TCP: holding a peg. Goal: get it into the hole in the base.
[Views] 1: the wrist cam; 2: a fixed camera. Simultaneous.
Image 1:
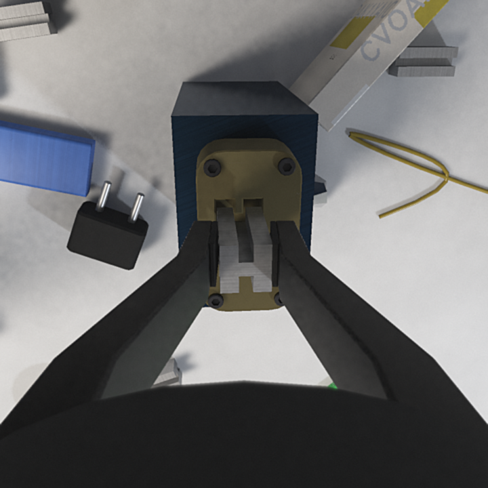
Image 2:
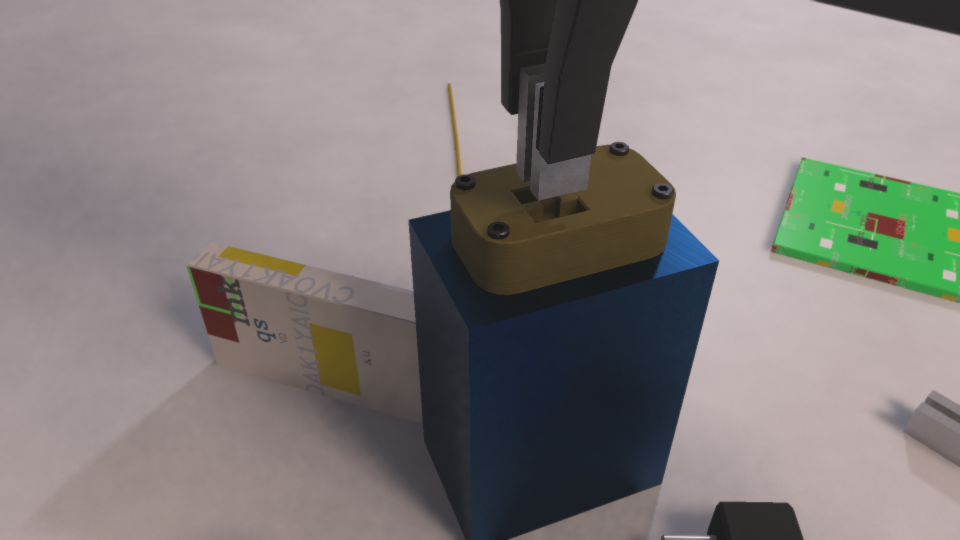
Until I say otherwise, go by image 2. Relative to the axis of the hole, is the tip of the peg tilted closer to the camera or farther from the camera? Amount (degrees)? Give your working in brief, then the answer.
If it were straight, the peg would be seen about 57° from end-on
It's seen about 57° from end-on
Its rear end leans 57 - 57 = 0°
Final answer: 0°
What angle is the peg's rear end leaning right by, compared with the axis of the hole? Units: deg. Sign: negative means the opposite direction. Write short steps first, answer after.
Tip at (551, 180)
10 mm back along its center line: (553, 148)
If it were straight, that would be at (553, 148)
The difference has a component of 0.0 px right
At about 3.83 px/mm, that's 0.0 / 3.83 = 0.0 mm
Its rear end leans asin(0.0 / 10) = 0° that way
Final answer: 0
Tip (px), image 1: (239, 227)
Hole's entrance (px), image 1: (238, 221)
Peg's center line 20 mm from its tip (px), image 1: (243, 253)
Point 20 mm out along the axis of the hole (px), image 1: (243, 244)
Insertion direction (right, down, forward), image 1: [-0.07, -0.40, 0.91]
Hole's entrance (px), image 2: (549, 200)
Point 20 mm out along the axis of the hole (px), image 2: (554, 136)
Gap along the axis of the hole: 6.6 mm
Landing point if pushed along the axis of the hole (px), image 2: (549, 200)
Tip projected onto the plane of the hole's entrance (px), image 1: (237, 220)
